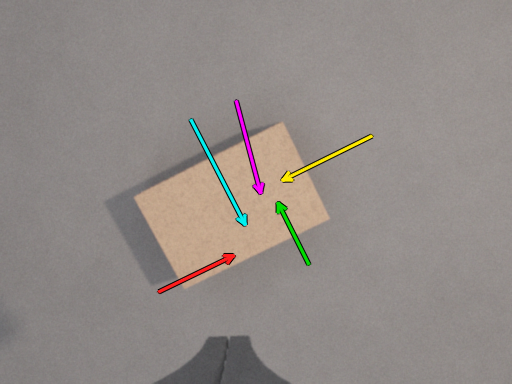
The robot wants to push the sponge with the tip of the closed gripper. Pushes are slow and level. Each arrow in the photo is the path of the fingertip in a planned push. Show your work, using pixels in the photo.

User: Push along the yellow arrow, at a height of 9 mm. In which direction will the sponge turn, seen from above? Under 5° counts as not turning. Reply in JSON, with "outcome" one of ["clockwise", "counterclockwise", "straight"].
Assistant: Center of mass: (233, 203)
Path: (371, 136) to (283, 179)
Looking along the push, its line passes 1 mm left of the center of mass.
That leaves almost no lever to turn it.
Answer: {"outcome": "straight"}
